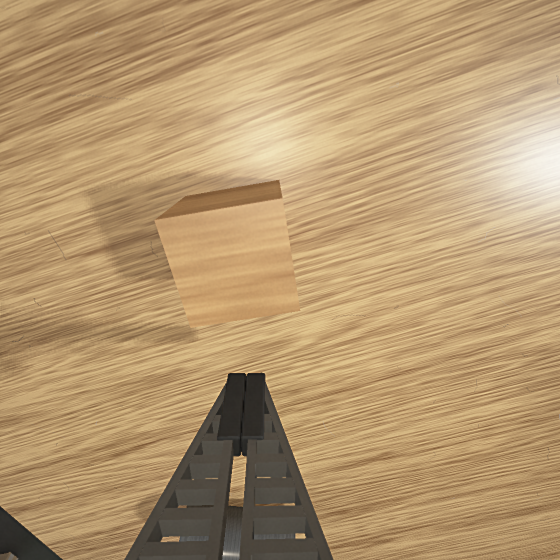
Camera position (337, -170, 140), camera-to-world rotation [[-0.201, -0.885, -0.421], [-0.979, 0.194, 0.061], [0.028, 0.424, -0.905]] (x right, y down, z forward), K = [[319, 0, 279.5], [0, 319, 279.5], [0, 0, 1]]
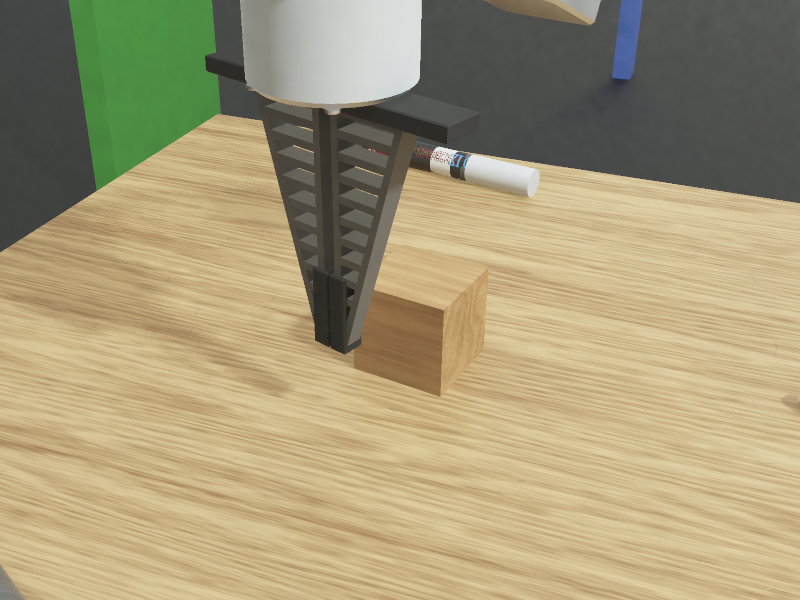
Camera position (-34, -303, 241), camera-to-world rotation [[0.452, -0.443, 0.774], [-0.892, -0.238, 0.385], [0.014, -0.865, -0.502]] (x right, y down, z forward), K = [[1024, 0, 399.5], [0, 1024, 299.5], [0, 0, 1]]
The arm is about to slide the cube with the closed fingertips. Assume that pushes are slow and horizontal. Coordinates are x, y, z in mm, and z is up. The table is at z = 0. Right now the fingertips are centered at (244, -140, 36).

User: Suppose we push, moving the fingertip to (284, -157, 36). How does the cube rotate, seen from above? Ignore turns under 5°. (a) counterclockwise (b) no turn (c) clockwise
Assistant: a

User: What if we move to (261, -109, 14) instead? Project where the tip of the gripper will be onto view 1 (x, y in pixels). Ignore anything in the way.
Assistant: (177, 333)

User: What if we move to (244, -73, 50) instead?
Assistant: (80, 437)
